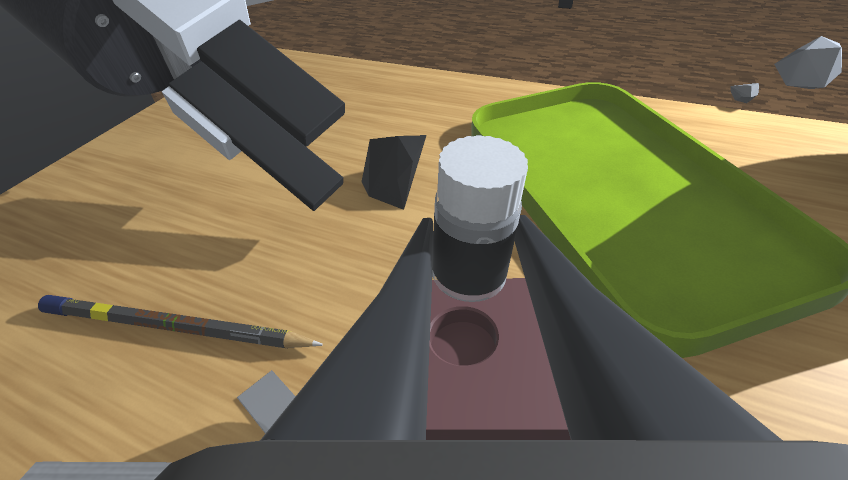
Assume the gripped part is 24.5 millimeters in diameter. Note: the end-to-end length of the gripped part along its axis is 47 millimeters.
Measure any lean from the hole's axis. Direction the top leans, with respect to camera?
Toward the camera.
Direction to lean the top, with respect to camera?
Away from the camera.
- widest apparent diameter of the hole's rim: 67 px
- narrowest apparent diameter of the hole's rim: 56 px
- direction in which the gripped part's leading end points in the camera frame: [-0.01, 0.70, 0.71]
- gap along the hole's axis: 34.2 mm
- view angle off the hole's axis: 34.5°
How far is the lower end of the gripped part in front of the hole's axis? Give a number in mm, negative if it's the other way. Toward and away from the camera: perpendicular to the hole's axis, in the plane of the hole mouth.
0.2
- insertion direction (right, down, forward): [0.07, 0.73, 0.68]
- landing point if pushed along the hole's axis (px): (468, 335)
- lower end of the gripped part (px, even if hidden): (468, 275)
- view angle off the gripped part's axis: 40.2°
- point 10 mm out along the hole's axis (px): (462, 319)
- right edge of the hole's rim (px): (496, 335)
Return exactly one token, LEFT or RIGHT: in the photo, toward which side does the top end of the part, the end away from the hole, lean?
RIGHT
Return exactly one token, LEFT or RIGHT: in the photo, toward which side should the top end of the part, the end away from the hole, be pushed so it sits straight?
LEFT
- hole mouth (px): (462, 334)
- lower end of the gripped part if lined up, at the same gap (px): (462, 275)
